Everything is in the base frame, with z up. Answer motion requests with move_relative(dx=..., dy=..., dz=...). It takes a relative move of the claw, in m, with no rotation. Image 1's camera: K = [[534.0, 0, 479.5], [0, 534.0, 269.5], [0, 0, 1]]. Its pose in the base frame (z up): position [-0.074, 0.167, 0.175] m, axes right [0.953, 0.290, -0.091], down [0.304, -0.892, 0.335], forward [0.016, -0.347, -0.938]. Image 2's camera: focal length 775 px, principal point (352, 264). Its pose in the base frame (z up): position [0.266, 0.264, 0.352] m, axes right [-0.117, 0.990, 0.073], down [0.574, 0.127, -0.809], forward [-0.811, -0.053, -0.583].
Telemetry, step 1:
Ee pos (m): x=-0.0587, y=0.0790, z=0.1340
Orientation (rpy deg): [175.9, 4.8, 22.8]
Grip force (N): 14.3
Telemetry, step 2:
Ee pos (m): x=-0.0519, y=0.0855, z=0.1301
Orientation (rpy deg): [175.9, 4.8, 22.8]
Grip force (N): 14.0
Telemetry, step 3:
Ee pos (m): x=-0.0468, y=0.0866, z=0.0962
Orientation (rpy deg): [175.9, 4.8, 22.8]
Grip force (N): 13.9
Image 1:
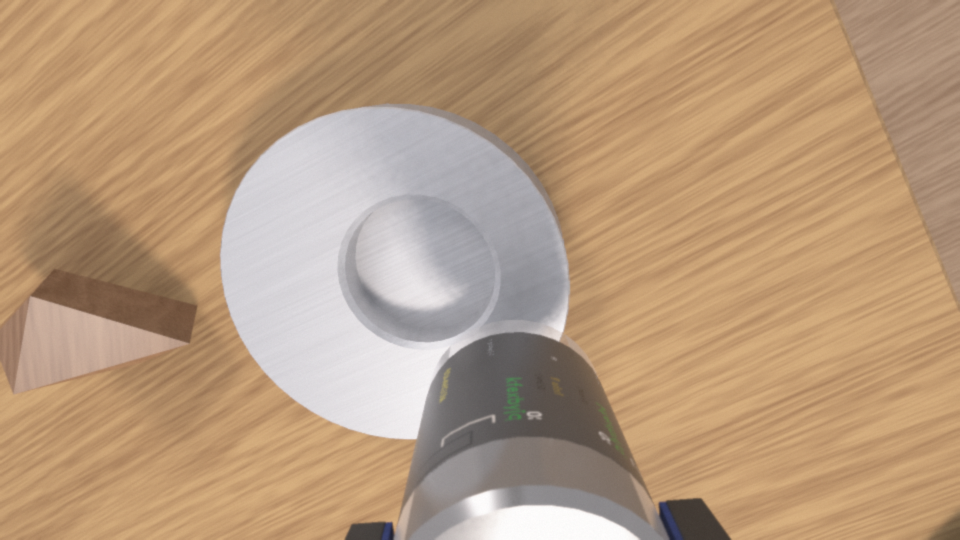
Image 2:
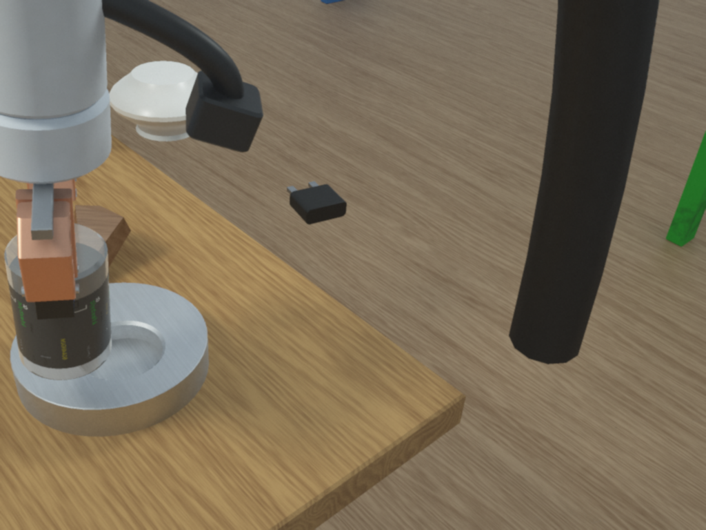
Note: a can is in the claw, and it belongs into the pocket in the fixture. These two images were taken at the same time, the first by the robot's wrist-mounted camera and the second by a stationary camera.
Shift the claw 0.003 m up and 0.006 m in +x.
move_relative(dx=0.0060, dy=0.0000, dz=0.0030)

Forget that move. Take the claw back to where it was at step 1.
move_relative(dx=-0.0119, dy=-0.0076, dz=0.0378)
